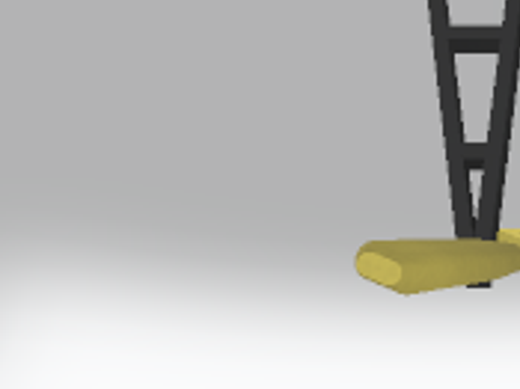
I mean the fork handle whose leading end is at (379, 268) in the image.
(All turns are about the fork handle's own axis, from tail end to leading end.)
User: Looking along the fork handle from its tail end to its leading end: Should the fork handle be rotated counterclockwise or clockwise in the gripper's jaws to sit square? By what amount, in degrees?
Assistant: clockwise, 22°
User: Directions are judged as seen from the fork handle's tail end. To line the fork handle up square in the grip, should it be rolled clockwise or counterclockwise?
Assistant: clockwise
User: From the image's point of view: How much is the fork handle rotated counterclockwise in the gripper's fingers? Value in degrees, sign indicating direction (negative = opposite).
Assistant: -22
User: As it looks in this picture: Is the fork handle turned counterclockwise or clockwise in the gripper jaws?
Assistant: clockwise
